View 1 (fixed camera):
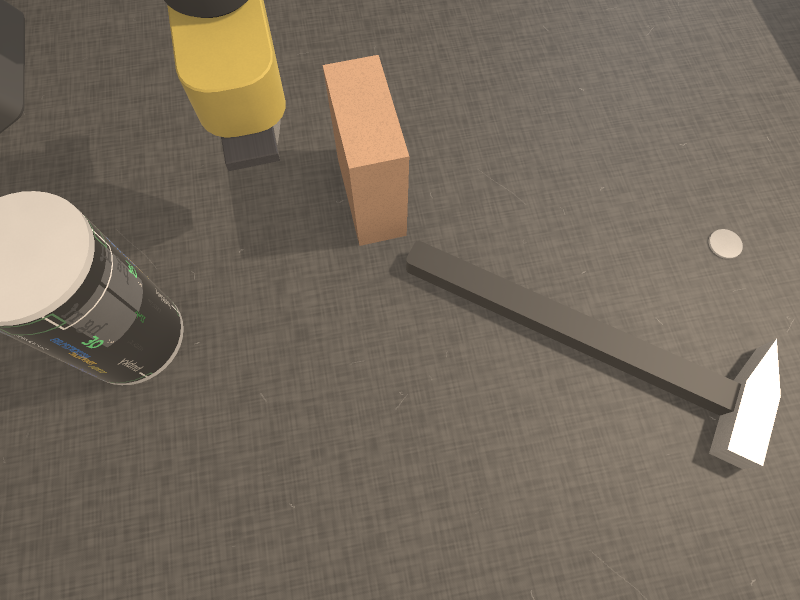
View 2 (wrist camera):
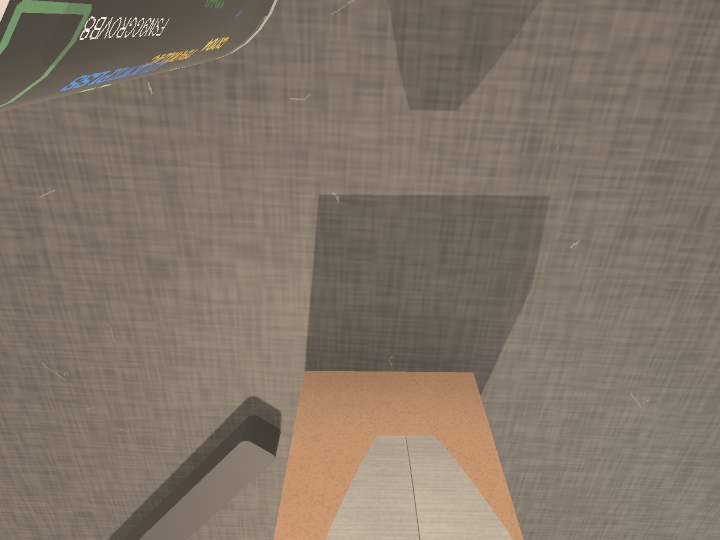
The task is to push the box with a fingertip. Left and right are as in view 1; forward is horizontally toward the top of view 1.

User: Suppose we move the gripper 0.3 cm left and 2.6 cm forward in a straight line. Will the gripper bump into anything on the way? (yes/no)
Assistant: no
